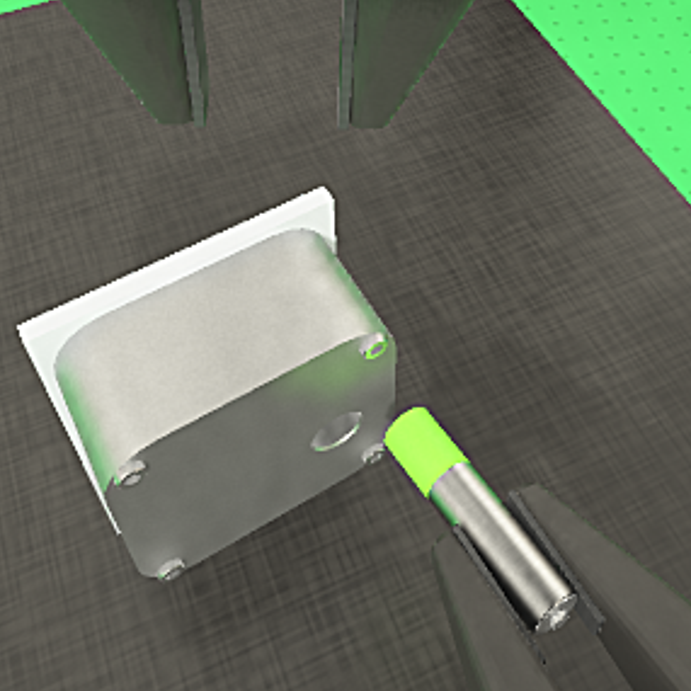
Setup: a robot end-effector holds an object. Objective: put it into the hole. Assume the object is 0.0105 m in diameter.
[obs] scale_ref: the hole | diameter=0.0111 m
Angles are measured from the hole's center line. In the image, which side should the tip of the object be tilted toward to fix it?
Right
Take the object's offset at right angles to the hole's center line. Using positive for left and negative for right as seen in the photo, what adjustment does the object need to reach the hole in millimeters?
+12.1 mm
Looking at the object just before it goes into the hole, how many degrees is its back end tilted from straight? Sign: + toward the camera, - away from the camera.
+3°
